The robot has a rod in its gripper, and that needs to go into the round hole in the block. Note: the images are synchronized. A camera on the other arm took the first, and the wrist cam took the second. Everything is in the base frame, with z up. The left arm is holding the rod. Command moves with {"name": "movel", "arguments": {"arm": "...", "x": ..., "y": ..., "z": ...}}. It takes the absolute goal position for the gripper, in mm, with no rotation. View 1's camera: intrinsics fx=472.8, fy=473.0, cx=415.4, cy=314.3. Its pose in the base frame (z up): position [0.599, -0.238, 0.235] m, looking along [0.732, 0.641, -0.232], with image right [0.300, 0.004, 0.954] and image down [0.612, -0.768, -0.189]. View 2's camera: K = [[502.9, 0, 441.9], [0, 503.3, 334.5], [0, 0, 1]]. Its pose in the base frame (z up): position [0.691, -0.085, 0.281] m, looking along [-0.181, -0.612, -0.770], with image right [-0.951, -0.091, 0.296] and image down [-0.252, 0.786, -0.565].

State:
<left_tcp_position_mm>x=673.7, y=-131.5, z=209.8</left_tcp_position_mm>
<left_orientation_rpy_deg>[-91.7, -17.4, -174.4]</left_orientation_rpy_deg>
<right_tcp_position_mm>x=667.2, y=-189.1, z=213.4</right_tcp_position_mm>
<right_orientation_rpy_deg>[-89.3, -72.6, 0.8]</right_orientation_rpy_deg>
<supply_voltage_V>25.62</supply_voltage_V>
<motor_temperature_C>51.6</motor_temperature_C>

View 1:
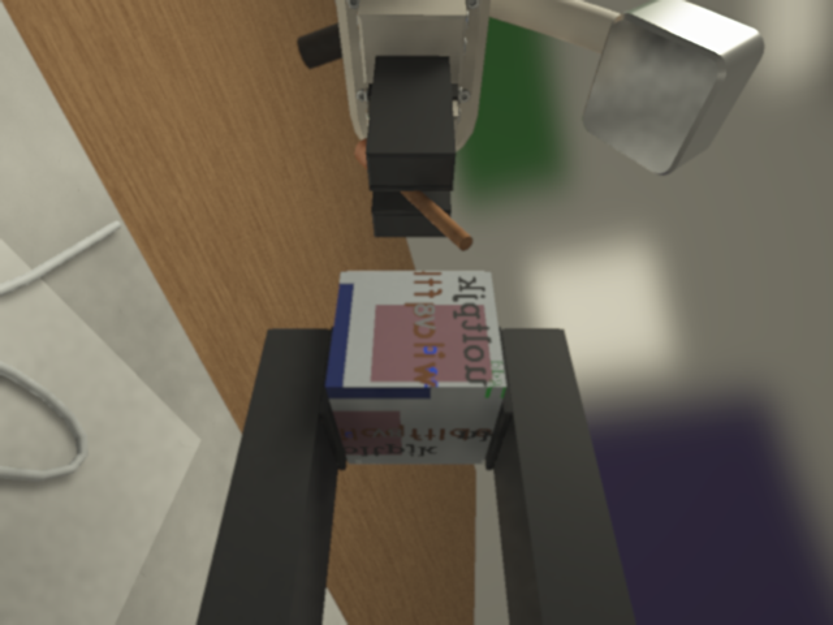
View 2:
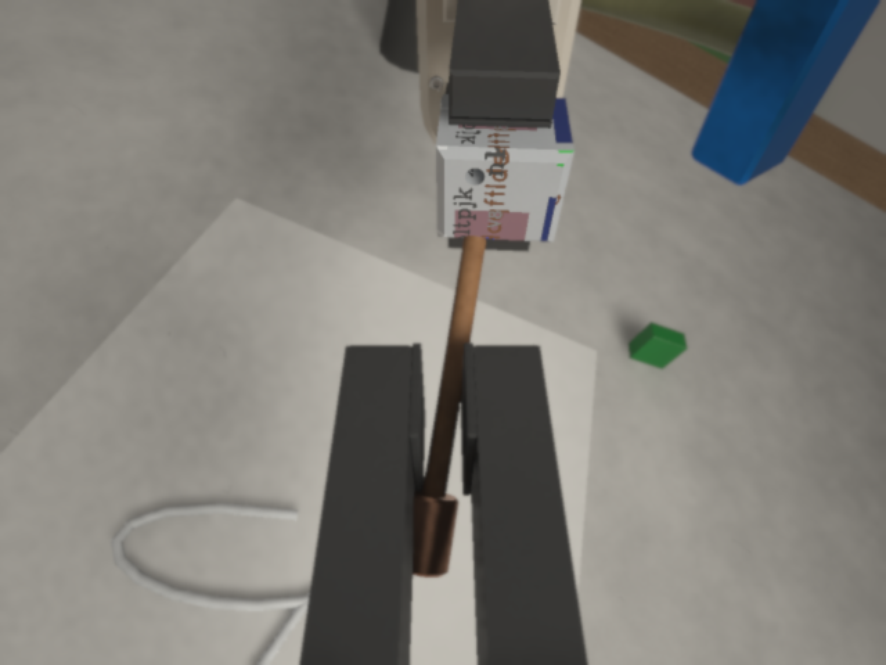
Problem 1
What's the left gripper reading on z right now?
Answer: 209.8 mm
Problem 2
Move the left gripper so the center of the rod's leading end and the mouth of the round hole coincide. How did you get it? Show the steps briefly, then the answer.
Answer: Now at x=673.7, y=-131.5, z=209.8
Move by x=-0.5, y=-26.3, z=-5.3
x: 673.7 - 0.5 = 673.2
y: -131.5 - 26.3 = -157.8
z: 209.8 - 5.3 = 204.5
Answer: {"name": "movel", "arguments": {"arm": "left", "x": 673.2, "y": -157.8, "z": 204.5}}
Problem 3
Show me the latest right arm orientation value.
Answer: [-89.3, -72.6, 0.8]
